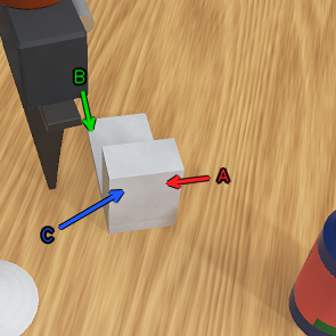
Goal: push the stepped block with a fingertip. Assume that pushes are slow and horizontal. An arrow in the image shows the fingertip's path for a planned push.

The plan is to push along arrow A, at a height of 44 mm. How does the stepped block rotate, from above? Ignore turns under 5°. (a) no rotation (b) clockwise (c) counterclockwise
b
